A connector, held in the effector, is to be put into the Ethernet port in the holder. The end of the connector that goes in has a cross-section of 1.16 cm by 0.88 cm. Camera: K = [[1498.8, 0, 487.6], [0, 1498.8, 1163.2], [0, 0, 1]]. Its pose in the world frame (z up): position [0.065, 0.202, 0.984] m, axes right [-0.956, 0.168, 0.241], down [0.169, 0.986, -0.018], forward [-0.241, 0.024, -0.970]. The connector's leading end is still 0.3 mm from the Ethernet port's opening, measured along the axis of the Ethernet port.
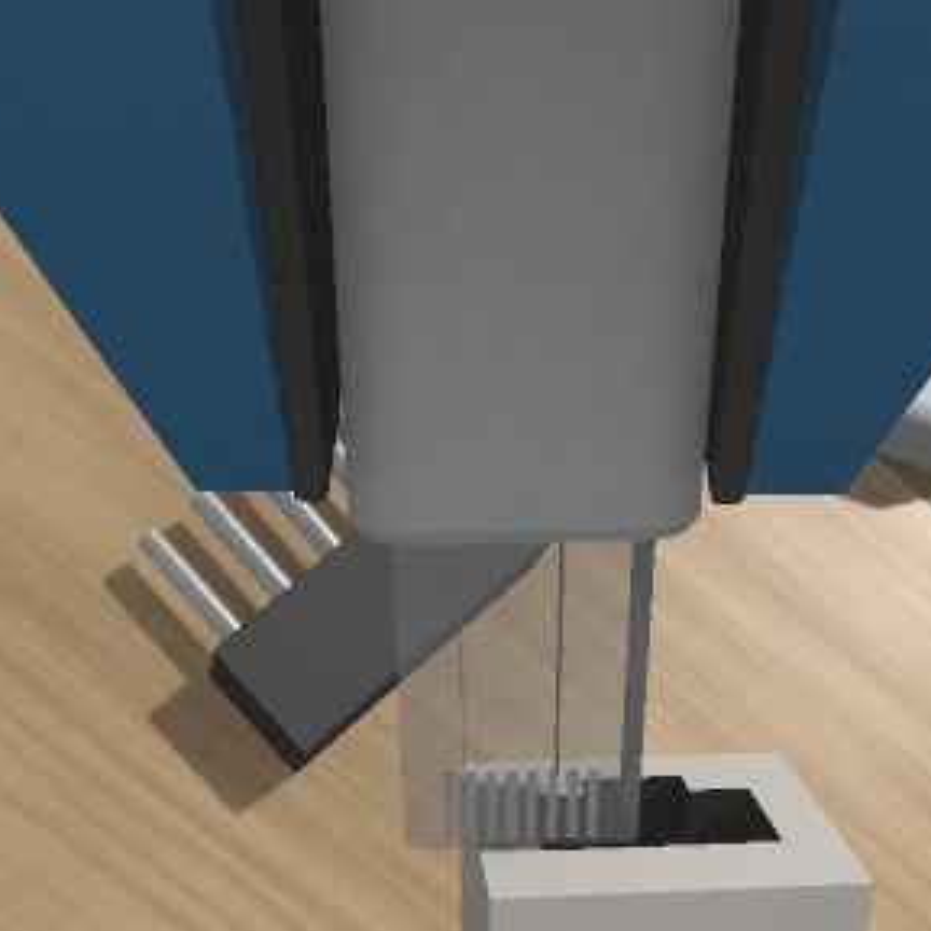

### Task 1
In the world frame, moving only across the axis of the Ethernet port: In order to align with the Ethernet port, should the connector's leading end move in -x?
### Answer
Yes
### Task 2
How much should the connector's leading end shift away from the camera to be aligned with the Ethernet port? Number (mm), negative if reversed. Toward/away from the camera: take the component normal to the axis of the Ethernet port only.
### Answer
1.5
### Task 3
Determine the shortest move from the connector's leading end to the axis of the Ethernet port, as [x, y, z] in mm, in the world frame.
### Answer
[-7.0, 0.6, 0.9]
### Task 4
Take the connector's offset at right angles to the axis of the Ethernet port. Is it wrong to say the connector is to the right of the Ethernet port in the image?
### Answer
Yes
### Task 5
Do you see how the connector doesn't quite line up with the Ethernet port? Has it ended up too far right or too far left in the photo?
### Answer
It's ended up too far left.
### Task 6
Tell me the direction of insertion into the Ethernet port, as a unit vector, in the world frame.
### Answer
[0.00, 0.82, -0.57]
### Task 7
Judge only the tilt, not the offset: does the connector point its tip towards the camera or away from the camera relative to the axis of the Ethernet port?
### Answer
Away
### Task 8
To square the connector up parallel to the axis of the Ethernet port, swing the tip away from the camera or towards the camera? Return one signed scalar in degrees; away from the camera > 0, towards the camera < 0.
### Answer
-2
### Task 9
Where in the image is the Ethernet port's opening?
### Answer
[649, 818]
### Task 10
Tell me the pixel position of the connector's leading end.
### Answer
[516, 820]
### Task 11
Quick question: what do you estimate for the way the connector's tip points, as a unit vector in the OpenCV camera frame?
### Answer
[0.00, 0.80, 0.60]
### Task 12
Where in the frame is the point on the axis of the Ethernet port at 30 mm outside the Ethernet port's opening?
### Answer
[696, 118]
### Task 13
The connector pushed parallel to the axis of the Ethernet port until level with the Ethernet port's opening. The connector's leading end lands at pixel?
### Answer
[516, 825]
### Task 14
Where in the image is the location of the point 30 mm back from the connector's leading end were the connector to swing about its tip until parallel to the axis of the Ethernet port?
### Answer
[524, 110]
